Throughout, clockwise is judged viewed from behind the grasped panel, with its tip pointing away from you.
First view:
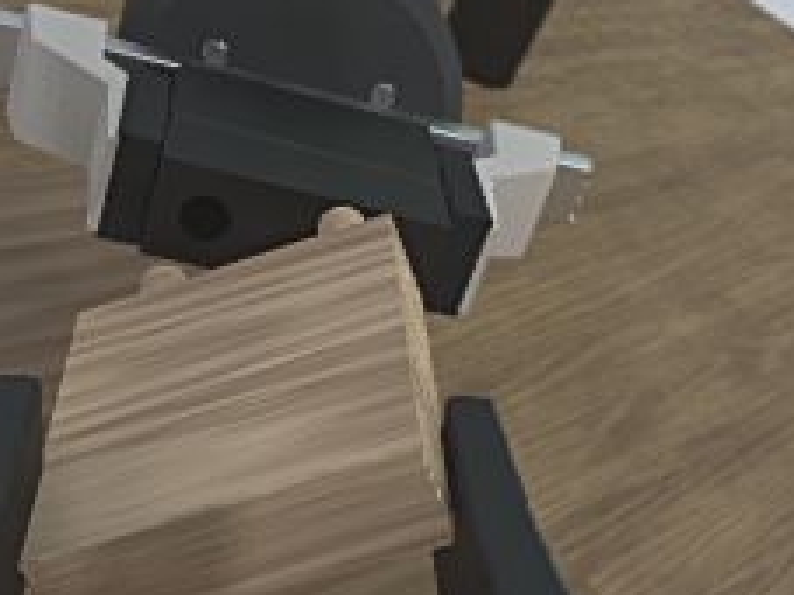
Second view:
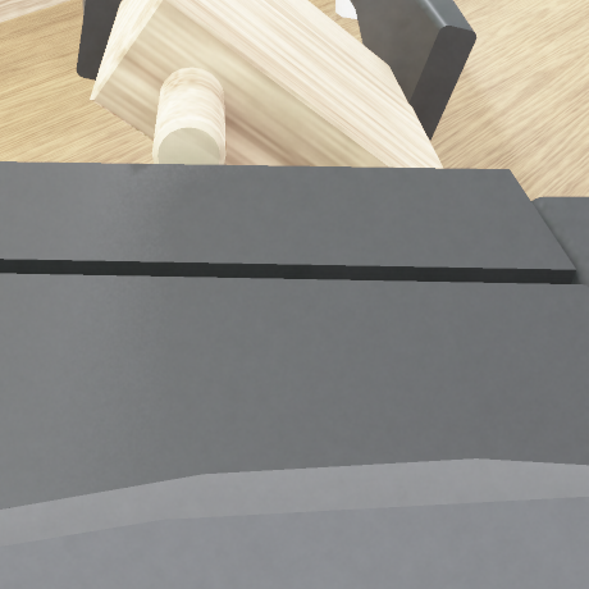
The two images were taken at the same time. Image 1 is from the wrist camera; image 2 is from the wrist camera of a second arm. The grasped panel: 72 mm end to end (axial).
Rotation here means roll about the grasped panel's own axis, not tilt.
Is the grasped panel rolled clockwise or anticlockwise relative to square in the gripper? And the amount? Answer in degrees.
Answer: Anticlockwise, 24°

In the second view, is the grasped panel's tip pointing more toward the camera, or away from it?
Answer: Toward
